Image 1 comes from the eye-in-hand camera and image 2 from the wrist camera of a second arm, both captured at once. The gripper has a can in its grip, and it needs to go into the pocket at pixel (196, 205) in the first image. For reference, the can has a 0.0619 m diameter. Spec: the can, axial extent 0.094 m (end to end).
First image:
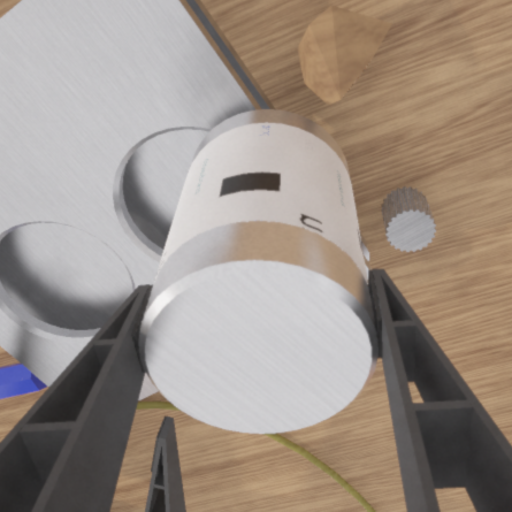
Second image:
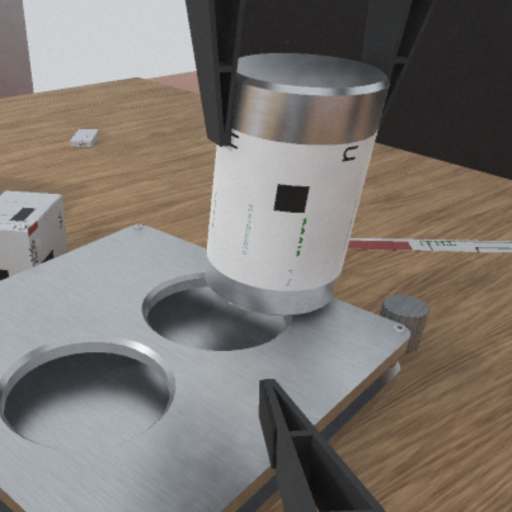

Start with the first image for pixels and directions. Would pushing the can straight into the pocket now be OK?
Not yet. Tilt the can's rear end 2 degrees left, pivoting on its leading end. Move the can 25.8 mm left and 20.1 mm farther from the camera. Then push it straight in.
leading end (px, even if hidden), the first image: (269, 182)
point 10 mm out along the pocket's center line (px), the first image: (191, 218)
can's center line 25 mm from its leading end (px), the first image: (267, 216)
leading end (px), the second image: (269, 282)
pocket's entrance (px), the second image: (216, 307)
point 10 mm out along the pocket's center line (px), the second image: (217, 288)
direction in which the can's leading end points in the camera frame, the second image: [-0.02, 0.79, 0.61]
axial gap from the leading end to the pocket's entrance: 2.6 mm
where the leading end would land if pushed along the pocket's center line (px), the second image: (268, 286)
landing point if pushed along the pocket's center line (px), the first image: (270, 179)
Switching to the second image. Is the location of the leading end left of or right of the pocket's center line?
right
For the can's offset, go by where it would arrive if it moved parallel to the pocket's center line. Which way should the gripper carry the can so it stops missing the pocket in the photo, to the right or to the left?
It should carry it to the left.
